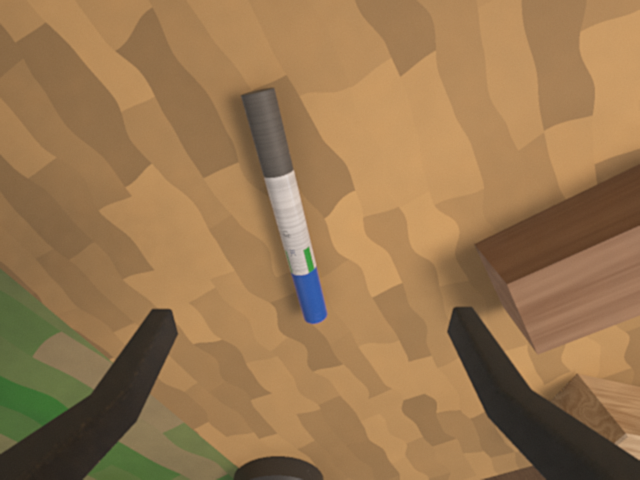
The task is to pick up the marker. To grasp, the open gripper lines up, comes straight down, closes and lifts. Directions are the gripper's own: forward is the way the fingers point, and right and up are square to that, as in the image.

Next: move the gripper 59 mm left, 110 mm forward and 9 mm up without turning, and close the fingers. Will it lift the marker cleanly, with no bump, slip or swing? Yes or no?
No

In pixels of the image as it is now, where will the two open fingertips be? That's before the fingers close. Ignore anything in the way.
(130, 165) and (272, 166)
